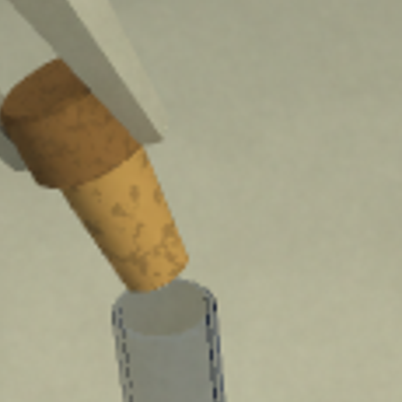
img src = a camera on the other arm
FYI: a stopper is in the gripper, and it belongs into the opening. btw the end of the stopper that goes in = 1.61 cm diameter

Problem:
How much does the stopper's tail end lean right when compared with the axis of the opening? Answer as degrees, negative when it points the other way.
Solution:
-19

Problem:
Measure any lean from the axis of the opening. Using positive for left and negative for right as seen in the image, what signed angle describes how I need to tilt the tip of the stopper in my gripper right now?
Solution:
19°

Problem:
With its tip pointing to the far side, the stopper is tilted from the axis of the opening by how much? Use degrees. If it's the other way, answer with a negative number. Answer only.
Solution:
-8

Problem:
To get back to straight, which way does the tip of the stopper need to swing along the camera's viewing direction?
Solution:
Away from the camera
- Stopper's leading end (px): [156, 271]
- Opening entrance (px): [163, 308]
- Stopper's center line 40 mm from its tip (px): [56, 84]
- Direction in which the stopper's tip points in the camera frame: [0.44, 0.74, 0.51]

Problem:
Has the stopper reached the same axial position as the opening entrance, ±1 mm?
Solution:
No
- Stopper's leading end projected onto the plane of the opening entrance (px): [161, 311]
